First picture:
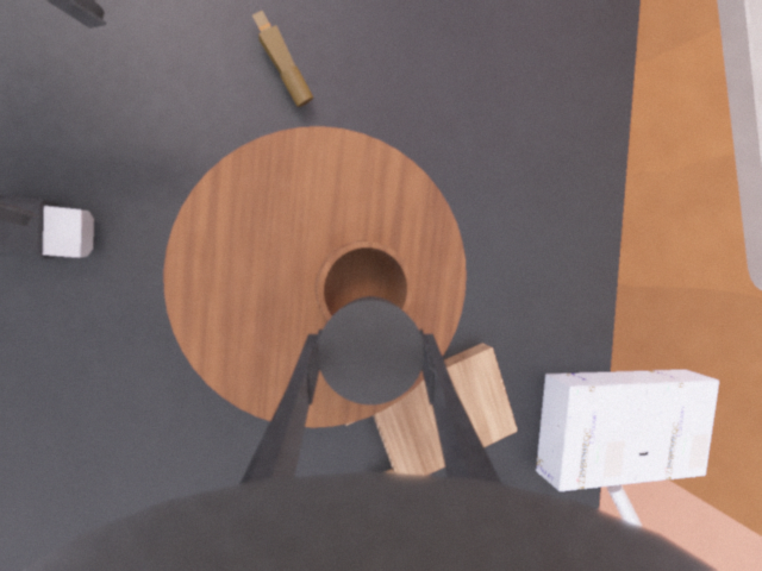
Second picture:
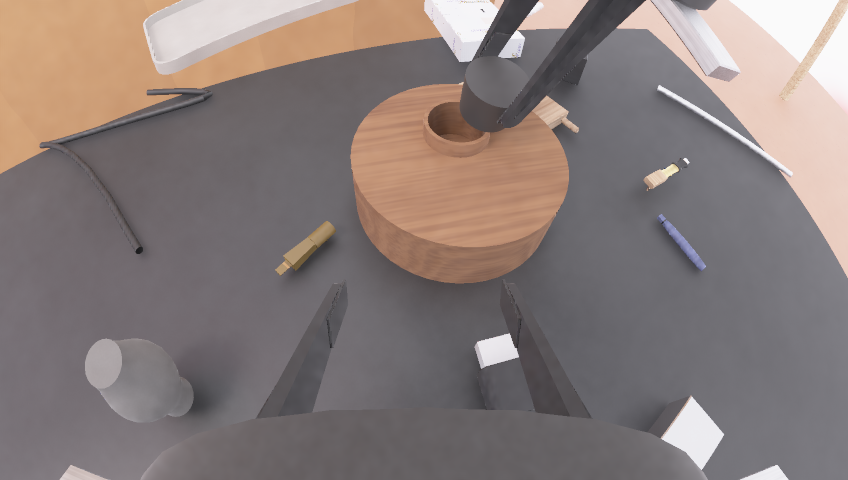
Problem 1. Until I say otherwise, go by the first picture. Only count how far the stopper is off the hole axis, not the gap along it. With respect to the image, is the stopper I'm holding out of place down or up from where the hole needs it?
down
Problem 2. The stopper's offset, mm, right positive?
1 mm
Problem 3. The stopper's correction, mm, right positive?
-1 mm
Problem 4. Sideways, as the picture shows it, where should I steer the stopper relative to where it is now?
Further left
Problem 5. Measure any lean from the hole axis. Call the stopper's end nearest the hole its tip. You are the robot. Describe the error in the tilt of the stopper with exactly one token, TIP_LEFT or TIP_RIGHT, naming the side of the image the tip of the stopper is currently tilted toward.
TIP_RIGHT
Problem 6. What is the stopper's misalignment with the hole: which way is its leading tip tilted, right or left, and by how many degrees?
Right, 14 degrees
